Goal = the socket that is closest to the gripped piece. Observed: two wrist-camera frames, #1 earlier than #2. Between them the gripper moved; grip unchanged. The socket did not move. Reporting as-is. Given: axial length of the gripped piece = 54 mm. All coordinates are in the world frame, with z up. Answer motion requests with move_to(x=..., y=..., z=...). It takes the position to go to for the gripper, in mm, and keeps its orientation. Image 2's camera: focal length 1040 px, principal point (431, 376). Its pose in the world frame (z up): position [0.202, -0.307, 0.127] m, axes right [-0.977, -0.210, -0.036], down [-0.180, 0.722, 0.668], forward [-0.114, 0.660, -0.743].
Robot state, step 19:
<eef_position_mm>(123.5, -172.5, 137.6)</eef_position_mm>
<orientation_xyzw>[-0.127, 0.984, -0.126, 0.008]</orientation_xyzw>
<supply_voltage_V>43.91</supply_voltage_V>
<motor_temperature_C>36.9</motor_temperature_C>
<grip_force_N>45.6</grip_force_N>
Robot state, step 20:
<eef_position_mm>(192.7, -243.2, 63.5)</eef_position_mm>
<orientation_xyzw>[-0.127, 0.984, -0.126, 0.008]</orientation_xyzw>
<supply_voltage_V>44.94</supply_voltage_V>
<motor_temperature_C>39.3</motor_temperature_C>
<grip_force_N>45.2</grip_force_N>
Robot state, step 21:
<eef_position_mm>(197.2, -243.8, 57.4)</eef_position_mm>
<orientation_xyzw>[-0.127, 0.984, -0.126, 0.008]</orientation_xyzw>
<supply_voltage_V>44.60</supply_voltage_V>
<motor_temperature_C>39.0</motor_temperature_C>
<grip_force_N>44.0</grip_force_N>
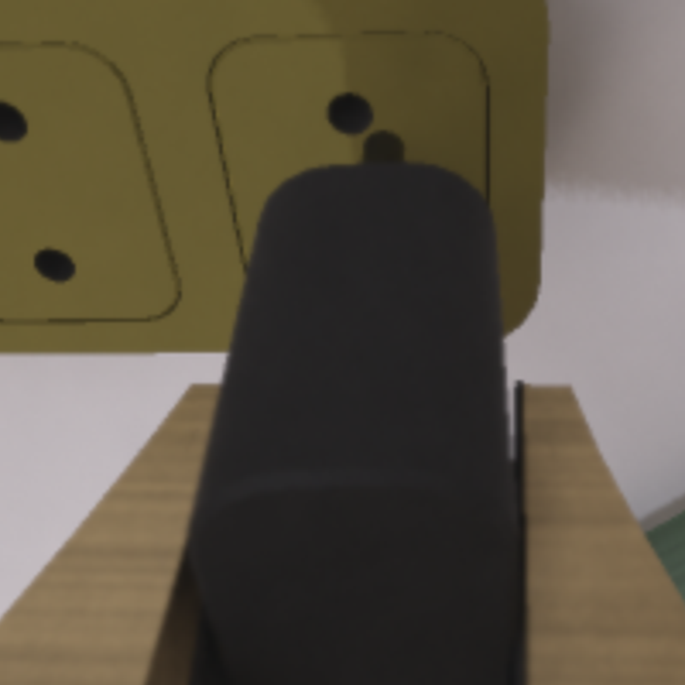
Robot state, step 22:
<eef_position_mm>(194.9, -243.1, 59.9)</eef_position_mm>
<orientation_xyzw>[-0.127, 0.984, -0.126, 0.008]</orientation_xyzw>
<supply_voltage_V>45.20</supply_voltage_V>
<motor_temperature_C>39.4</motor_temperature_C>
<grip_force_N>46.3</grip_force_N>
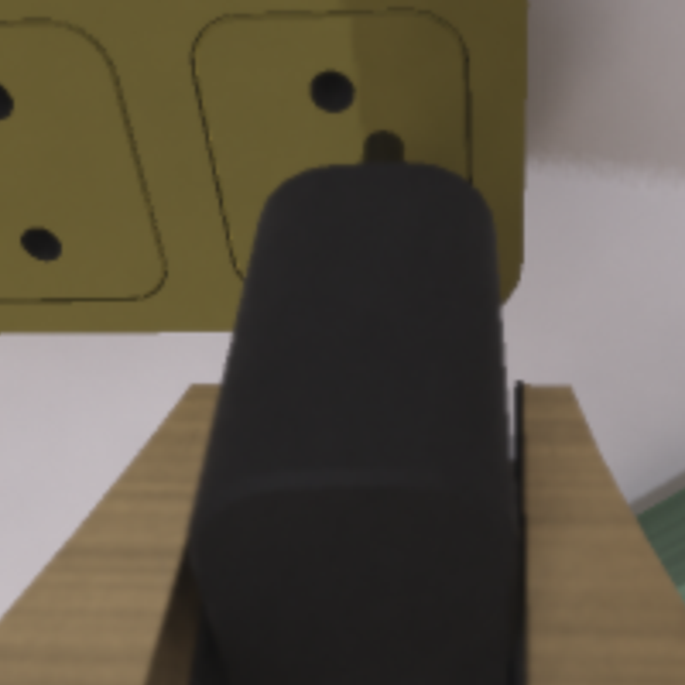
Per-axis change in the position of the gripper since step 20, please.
(2.2, 0.1, -3.6)
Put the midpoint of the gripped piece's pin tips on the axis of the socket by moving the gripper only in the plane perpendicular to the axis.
move_to(x=201.3, y=-244.5, z=59.9)
